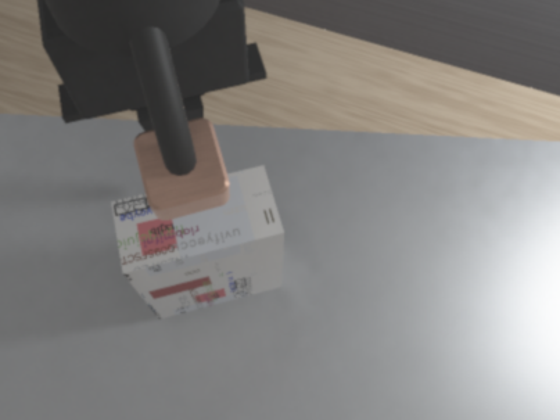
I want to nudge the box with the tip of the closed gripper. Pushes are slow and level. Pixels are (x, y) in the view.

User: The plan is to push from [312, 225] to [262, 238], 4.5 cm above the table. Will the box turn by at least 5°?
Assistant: No.
